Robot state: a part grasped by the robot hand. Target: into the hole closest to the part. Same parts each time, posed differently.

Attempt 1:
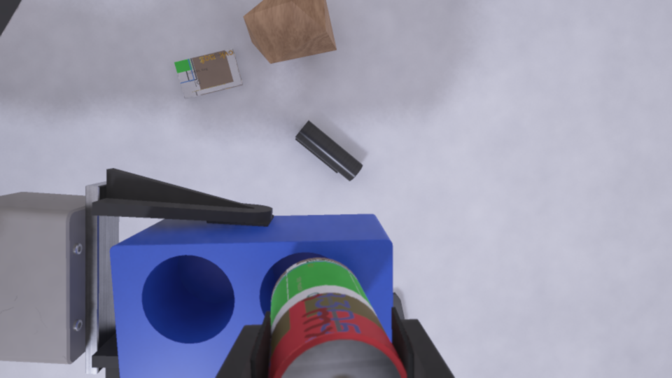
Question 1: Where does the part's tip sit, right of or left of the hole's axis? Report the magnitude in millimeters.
Right, 4.5 mm
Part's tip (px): (317, 301)
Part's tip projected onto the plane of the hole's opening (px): (317, 291)

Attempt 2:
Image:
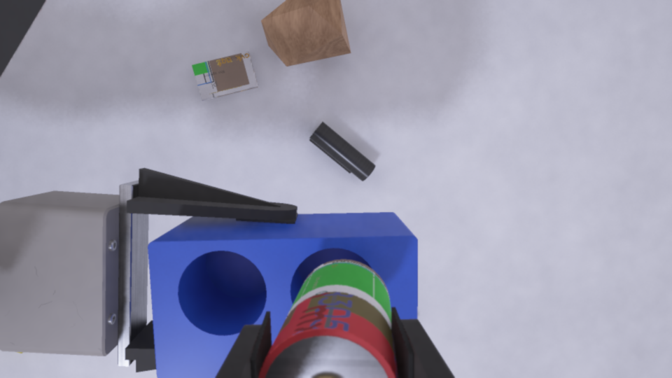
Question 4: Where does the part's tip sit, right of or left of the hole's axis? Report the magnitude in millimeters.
Right, 3.4 mm
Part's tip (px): (344, 303)
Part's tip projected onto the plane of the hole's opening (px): (342, 286)

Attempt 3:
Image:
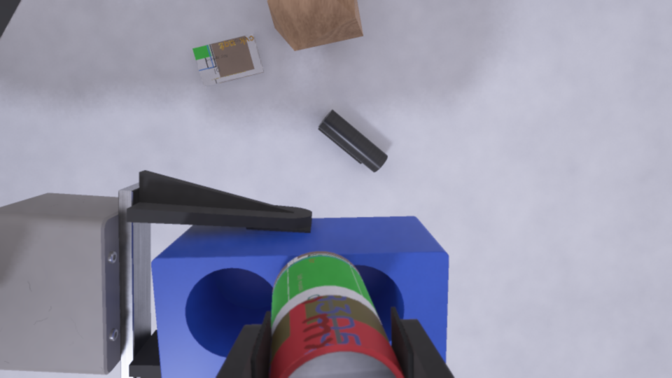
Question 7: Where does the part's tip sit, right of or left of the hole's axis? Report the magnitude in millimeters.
Left, 13.3 mm
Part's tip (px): (318, 294)
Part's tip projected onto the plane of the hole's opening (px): (318, 292)

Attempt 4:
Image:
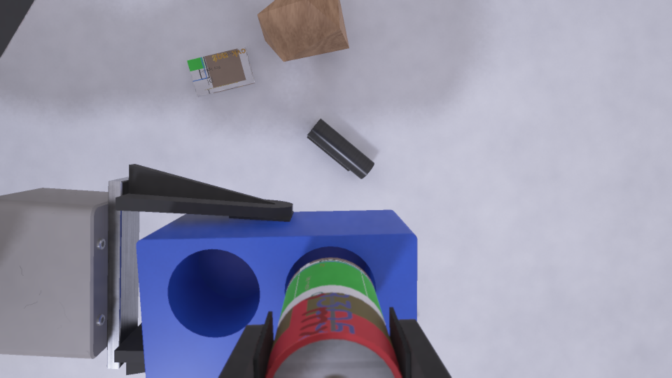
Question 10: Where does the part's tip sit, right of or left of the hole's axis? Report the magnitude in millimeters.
0.0 mm
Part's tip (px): (330, 301)
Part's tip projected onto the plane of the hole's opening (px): (330, 291)
